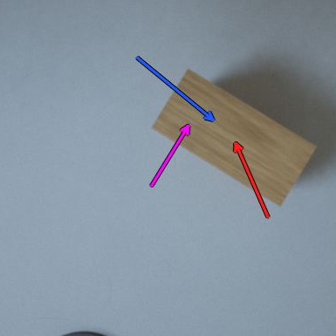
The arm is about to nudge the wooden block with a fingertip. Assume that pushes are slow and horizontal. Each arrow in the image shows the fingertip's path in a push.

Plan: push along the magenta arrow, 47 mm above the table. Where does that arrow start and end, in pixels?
From (151, 185) to (188, 126)

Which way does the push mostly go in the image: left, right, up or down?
up

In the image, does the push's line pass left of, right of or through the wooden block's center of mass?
Left of it

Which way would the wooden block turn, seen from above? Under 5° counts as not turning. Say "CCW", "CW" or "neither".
CW
